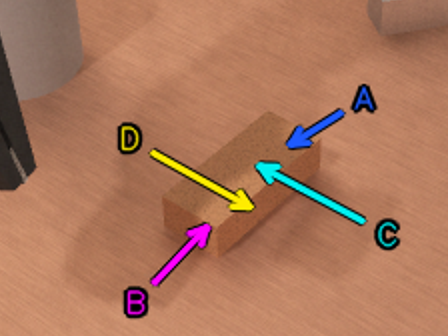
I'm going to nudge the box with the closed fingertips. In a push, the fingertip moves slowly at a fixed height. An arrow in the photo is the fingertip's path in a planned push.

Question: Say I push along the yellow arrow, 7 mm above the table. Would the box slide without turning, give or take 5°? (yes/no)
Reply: no
